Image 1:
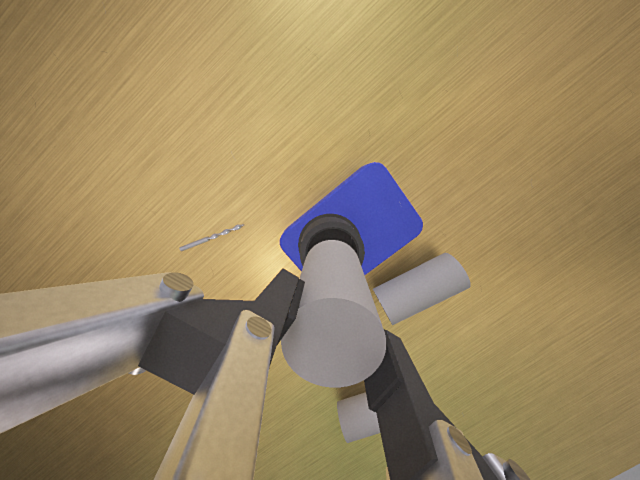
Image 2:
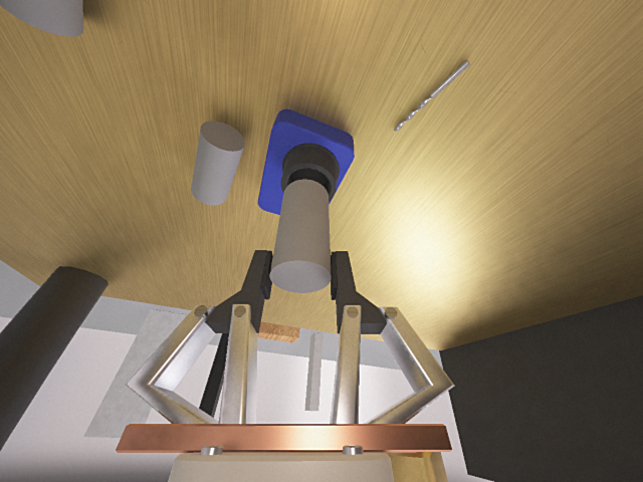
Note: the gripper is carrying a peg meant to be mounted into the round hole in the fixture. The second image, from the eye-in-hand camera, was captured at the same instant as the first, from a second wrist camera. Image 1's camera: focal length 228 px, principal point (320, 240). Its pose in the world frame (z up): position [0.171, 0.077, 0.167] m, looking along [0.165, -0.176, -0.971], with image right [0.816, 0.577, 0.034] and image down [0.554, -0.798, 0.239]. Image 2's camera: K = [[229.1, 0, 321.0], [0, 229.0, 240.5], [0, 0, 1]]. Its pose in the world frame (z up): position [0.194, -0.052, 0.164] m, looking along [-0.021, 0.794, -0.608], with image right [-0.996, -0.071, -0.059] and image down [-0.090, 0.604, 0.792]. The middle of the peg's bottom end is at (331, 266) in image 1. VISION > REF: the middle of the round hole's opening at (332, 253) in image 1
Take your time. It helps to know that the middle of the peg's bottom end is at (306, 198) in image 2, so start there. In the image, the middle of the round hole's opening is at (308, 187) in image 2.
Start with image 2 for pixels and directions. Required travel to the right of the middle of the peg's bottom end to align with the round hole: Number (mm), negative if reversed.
0.5
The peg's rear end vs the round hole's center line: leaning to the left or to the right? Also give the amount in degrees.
right, 2.9°
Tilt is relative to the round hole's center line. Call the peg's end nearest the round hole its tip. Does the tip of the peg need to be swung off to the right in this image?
Yes.
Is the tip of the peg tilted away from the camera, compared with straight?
Yes
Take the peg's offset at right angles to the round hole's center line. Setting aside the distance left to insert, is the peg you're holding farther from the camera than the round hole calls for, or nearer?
Nearer
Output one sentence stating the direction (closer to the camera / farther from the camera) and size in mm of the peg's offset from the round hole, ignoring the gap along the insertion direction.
The peg is 2.8 mm closer to the camera.
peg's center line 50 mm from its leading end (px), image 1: (332, 324)
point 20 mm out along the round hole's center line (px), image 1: (335, 265)
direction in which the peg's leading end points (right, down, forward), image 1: [0.05, -0.25, 0.97]
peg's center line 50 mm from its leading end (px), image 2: (301, 262)
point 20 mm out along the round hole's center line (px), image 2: (305, 207)
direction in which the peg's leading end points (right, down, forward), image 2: [0.00, -0.76, 0.65]
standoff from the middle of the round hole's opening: 14.5 mm
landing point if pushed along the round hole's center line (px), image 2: (308, 184)
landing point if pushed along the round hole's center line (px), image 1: (329, 257)
